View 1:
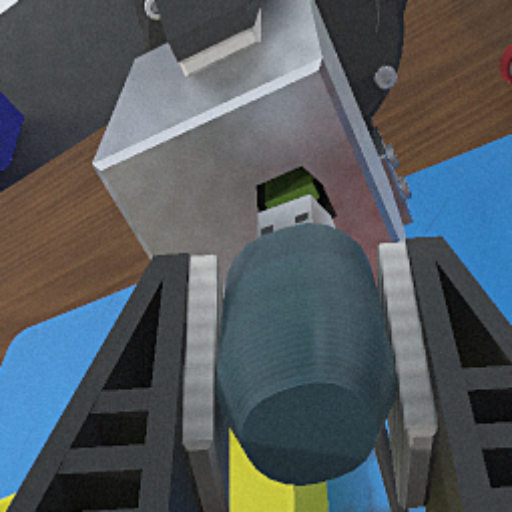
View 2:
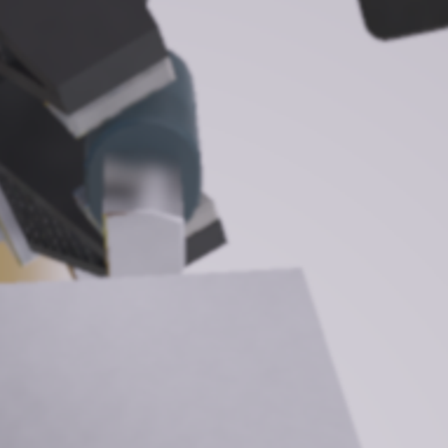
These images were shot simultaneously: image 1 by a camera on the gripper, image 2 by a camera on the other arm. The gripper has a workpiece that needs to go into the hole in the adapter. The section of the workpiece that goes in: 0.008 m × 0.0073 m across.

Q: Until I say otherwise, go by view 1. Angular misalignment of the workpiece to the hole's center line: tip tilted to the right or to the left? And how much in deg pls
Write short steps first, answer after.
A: Tip at [296, 234]
30 mm back along its center line: [306, 394]
If it were straight, that would be at [311, 416]
The difference has a component of 3.0 px to the left
At about 13.57 px/mm, that's 3.0 / 13.57 = 0.2 mm
Its back end leans asin(0.2 / 30) = 0° that way
So: 0 degrees
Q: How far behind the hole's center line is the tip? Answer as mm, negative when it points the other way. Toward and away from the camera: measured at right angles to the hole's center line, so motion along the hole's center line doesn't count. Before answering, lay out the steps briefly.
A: View 1: tip at [296, 234], hole at [292, 203]
View 2: tip at [144, 250], hole at [112, 378]
Let g be the gap along the axis, d the offset away from view 1's camera, and s the offset to the right in view 1
s ≈ 0.2 mm
In view 1 it looks 3.2 mm out along the axis: 0.42 g + 0.91 d = 3.2
In view 2 it looks 11.3 mm out along the axis: 0.6 g - 0.21 d + 0.77 s = 11.3
Solving: g = 17.1 mm, d = -4.4 mm
So: -4.4
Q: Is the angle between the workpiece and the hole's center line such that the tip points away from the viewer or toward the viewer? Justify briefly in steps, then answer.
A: Tip at [296, 234]
30 mm back along its center line: [306, 394]
If it were straight, that would be at [311, 416]
The difference has a component of 22.5 px toward the viewer
At about 10.69 px/mm, that's 22.5 / 10.69 = 2.1 mm
Its back end leans asin(2.1 / 30) = 4° that way, so its tip points away from the viewer
So: away
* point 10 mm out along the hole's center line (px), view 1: [295, 240]
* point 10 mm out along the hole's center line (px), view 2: [105, 311]
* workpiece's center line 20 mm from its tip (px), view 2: [142, 147]
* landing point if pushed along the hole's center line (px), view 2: [161, 360]
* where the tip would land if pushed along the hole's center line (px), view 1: [290, 169]
